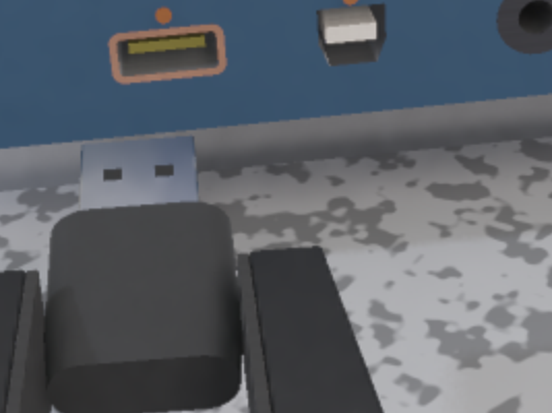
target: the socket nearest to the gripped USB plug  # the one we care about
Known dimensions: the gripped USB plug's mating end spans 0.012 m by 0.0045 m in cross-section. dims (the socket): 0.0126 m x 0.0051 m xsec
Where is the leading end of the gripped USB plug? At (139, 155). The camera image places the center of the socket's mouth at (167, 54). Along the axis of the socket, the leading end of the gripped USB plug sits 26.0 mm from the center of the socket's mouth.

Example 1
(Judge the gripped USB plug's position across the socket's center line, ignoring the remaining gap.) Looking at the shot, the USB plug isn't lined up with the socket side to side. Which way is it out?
Left
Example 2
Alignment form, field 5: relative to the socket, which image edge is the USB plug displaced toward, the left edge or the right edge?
Left edge
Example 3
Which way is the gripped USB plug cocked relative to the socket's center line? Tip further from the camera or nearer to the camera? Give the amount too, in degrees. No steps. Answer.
nearer, 11°
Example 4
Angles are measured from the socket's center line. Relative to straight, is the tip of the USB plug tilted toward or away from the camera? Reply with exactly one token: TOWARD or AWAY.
TOWARD
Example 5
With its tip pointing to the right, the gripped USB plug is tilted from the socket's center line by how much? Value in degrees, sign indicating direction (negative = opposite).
-1
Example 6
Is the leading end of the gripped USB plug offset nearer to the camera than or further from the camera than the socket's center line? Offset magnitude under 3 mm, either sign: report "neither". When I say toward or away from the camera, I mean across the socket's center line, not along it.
neither
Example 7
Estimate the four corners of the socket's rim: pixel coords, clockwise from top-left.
(115, 40), (215, 30), (219, 67), (120, 77)
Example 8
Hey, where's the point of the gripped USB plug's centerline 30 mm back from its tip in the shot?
(144, 371)
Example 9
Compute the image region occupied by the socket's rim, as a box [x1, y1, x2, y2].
[115, 30, 219, 77]
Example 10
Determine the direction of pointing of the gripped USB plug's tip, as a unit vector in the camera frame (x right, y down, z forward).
[-0.05, -0.54, 0.84]
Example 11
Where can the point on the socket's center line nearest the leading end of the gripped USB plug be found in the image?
(172, 150)
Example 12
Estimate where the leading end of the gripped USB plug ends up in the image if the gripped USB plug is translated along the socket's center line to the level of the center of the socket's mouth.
(139, 57)
